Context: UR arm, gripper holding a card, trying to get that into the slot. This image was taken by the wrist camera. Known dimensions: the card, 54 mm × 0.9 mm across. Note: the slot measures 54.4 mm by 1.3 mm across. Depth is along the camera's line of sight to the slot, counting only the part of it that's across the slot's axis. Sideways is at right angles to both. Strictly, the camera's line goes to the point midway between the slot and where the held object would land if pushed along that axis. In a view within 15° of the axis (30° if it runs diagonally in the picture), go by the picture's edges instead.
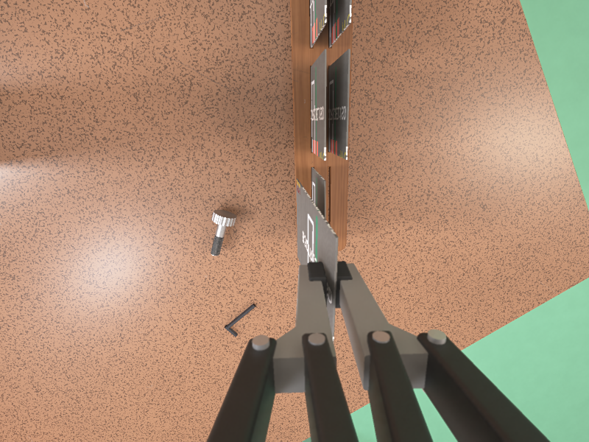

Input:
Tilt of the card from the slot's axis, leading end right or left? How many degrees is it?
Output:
2° left
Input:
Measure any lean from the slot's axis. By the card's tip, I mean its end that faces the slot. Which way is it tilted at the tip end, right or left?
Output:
left
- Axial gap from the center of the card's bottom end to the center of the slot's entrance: 30.8 mm
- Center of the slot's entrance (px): (328, 203)
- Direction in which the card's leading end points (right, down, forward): [-0.17, -0.40, 0.90]
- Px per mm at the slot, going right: 1.3
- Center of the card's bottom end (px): (297, 219)
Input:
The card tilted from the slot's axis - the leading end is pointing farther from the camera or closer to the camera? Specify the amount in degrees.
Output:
6° closer
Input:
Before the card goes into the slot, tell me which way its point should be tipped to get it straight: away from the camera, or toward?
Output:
Away
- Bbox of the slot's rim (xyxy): [327, 168, 330, 236]
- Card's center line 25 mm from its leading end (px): (304, 235)
